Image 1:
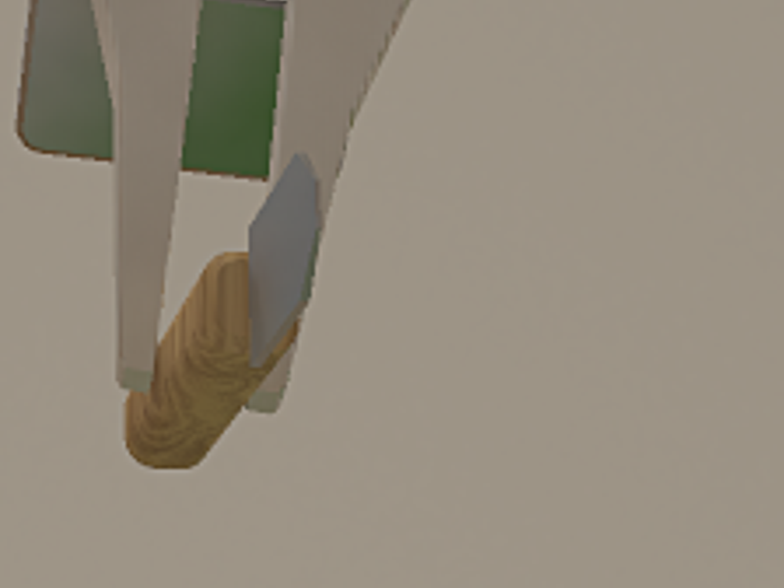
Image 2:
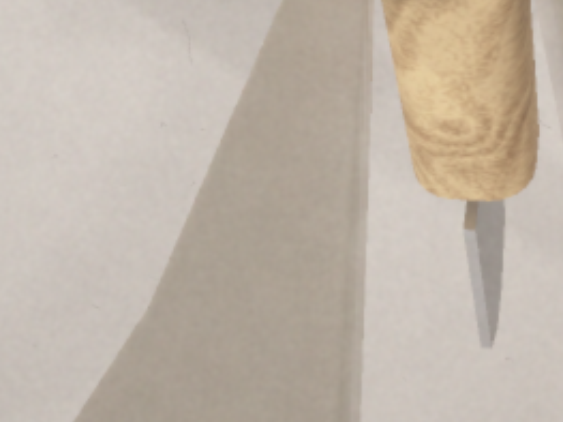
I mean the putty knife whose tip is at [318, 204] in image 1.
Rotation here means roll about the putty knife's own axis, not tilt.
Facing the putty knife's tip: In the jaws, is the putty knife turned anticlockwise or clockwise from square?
Anticlockwise

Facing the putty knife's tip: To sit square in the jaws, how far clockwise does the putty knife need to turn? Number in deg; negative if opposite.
9

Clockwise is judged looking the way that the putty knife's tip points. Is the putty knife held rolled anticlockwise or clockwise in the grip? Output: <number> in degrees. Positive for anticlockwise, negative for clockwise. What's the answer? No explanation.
-9
